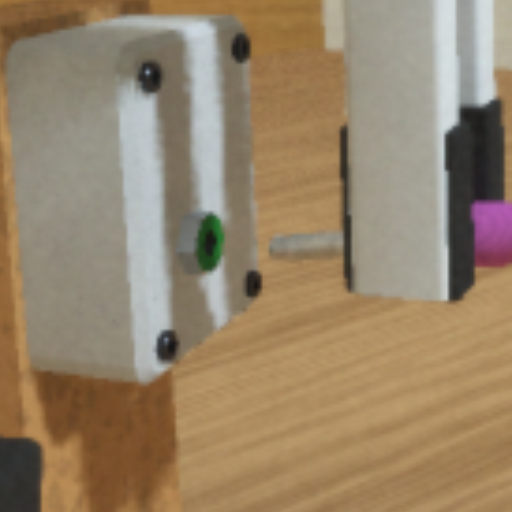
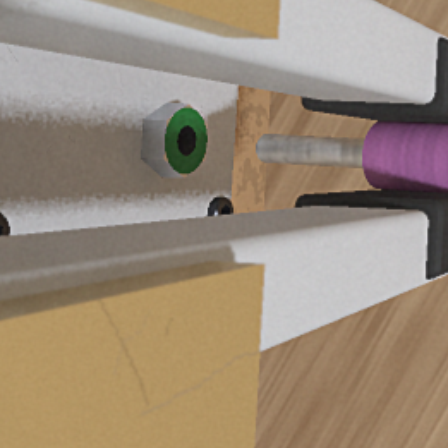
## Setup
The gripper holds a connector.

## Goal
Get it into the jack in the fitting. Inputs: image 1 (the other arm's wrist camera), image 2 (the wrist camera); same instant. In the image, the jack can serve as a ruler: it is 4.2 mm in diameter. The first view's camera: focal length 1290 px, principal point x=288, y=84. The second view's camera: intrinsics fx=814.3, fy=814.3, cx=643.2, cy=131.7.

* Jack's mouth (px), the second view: x=186, y=140
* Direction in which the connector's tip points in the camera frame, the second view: [-0.97, -0.04, 0.22]
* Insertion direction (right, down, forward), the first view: [-0.92, -0.02, 0.39]
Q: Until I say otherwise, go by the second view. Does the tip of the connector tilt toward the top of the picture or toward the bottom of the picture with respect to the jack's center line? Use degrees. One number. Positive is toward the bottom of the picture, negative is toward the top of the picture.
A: -1
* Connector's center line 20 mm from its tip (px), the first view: x=396, y=240
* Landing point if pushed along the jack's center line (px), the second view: x=186, y=144
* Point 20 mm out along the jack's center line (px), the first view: x=330, y=252
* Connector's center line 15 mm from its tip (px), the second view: x=360, y=153
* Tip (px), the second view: x=262, y=147
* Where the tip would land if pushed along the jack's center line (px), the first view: x=208, y=244
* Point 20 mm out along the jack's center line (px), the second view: x=326, y=146
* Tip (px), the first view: x=273, y=249
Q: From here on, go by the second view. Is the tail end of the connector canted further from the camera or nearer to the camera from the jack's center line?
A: Nearer
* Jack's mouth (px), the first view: x=210, y=243
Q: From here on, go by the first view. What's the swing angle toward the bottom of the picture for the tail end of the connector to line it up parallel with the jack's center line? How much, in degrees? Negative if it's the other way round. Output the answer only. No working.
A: +8
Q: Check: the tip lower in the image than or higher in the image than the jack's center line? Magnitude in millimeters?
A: 0 mm
